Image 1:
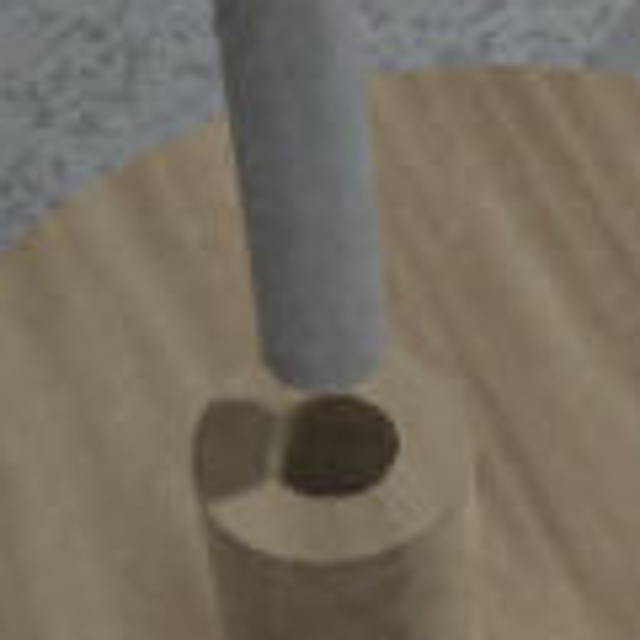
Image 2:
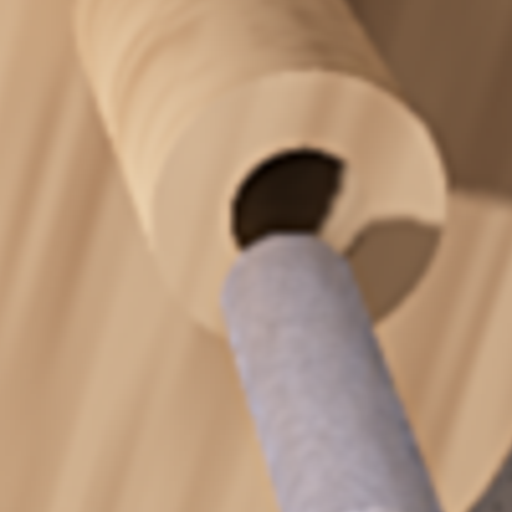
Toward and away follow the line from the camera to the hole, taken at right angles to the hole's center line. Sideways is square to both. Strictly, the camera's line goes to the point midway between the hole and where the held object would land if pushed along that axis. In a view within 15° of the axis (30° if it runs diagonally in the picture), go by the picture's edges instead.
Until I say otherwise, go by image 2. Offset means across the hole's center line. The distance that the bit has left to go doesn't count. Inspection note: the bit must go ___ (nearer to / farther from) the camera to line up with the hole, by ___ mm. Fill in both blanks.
Nearer to, 2 mm
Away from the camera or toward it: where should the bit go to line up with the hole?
Toward it
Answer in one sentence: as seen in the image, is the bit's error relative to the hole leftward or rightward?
Its error is leftward.
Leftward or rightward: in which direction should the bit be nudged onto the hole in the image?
Rightward
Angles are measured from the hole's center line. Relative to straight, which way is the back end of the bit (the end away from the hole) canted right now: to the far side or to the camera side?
Far side
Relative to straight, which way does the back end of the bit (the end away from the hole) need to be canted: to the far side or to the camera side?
Camera side
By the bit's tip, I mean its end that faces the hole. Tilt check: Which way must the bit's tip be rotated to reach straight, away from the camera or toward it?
The tip must be rotated 2° away from the camera.
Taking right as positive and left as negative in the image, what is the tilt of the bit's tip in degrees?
3°
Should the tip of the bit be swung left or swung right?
It should be swung left.
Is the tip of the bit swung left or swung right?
It's swung right.
